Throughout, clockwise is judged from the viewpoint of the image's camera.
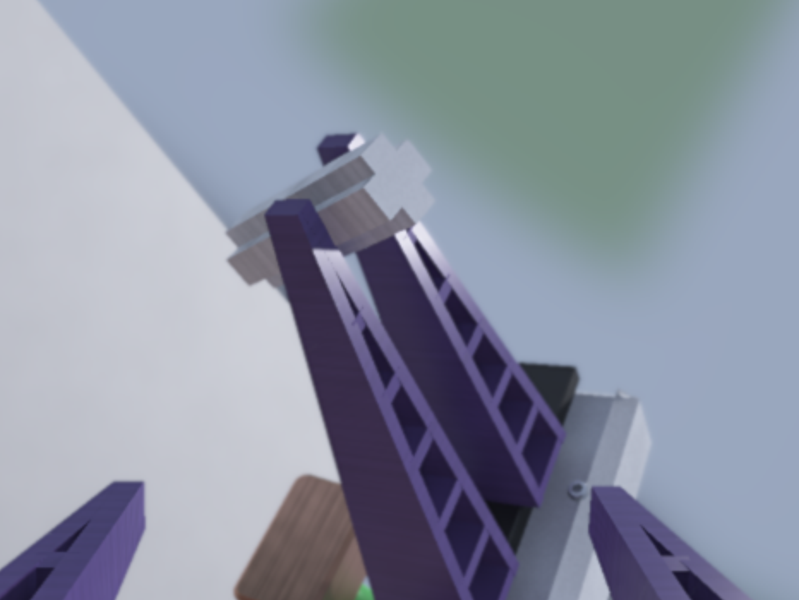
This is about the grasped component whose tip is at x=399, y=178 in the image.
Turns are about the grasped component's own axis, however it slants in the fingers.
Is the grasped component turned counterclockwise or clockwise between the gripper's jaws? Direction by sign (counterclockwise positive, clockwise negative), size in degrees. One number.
-5
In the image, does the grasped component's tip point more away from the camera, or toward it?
Toward
